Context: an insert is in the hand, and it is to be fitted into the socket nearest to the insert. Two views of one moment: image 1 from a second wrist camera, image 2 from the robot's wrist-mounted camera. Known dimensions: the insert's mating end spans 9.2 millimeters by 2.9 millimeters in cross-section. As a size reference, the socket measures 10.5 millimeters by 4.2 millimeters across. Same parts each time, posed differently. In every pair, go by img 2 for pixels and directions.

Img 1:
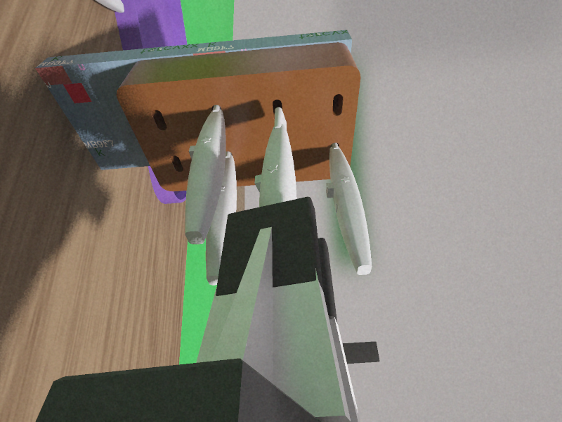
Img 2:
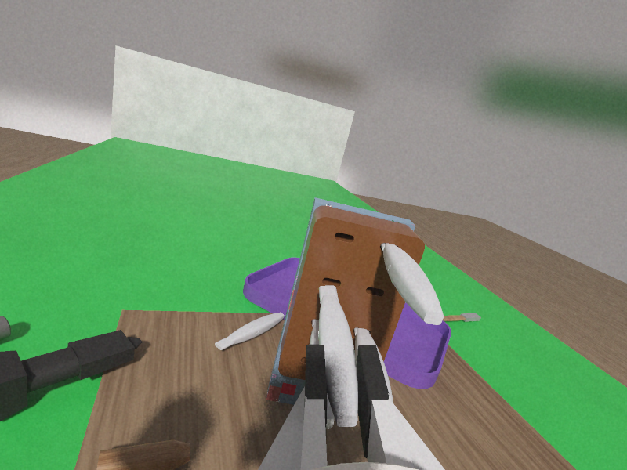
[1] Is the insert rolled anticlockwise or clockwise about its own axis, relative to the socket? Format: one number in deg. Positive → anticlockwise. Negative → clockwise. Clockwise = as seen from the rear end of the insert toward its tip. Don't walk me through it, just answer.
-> 13

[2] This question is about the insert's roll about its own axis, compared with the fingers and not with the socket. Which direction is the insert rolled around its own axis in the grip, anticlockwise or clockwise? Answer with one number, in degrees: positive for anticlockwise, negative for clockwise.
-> 0

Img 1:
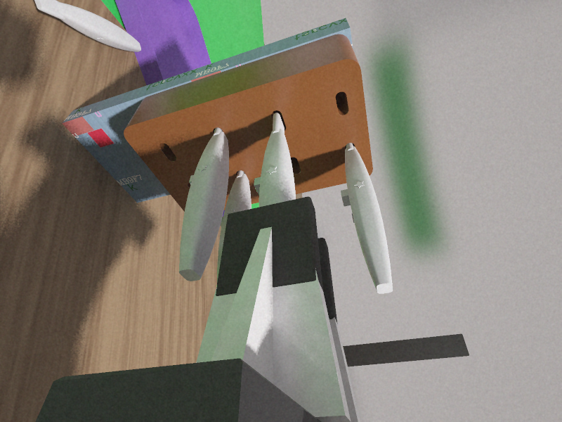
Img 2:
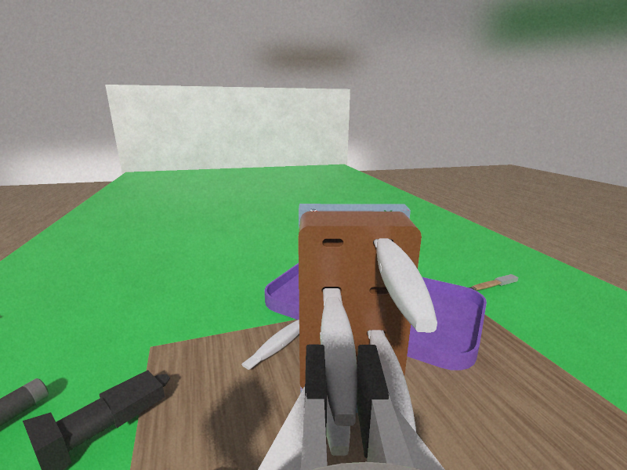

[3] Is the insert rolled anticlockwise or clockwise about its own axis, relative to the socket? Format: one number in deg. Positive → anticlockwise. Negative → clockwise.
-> 0

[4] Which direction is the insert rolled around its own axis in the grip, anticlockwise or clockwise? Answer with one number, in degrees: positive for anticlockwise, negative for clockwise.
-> 0
